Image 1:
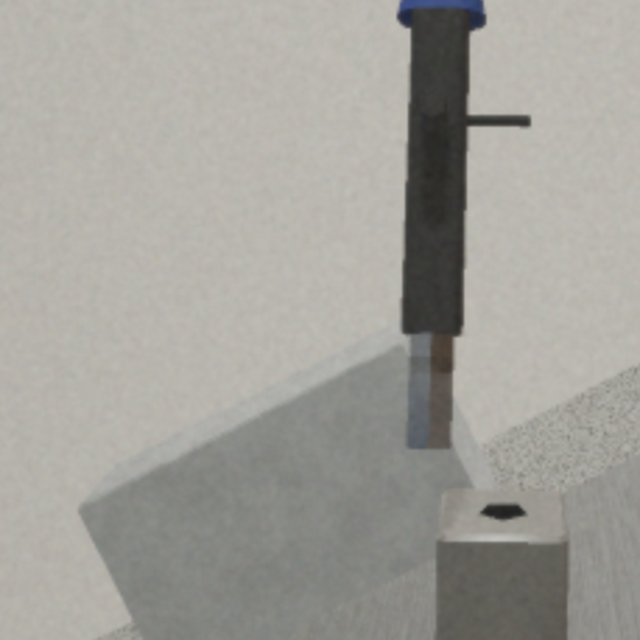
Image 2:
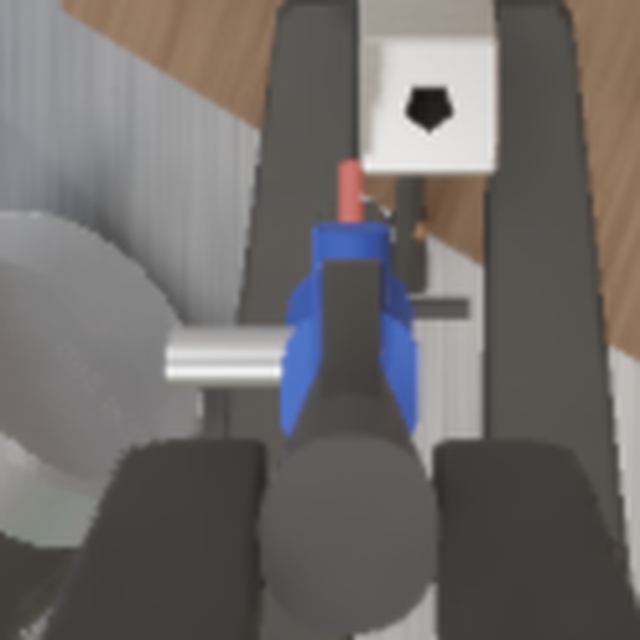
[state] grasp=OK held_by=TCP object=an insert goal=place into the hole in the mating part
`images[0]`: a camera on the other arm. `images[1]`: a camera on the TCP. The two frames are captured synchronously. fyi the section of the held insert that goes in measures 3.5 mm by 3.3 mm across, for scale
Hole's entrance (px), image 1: (503,511)
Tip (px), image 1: (429,448)
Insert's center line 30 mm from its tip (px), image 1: (440,68)
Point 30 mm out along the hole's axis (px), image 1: (508,147)
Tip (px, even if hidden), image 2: (350,240)
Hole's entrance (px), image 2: (429,107)
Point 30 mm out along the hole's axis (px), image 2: (441,294)
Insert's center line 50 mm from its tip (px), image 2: (349,396)
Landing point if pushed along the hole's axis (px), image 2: (351,196)
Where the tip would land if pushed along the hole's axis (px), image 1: (427,544)
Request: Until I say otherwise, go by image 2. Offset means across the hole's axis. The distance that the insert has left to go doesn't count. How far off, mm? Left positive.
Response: 6.0 mm
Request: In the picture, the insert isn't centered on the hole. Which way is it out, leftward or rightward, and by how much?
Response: Leftward, 6.0 mm
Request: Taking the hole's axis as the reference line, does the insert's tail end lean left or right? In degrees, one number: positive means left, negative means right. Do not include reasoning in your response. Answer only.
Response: -0.7
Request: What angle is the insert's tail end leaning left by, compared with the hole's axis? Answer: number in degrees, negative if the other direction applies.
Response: -0.7
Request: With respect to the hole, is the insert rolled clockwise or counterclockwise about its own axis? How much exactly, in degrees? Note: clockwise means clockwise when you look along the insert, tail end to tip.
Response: Can't tell exactly from this view: somewhere between 8.0° clockwise and 20.0° counterclockwise. I'd look again from closer, or from another side.
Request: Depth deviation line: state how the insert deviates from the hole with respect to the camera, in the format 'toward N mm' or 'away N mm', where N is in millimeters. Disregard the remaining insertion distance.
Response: away 6.7 mm
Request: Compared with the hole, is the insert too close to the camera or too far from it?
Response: Too far
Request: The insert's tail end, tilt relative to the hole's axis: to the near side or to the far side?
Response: Near side
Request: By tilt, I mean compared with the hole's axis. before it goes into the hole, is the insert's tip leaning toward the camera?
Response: no
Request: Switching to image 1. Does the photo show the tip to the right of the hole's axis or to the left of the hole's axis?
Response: Left
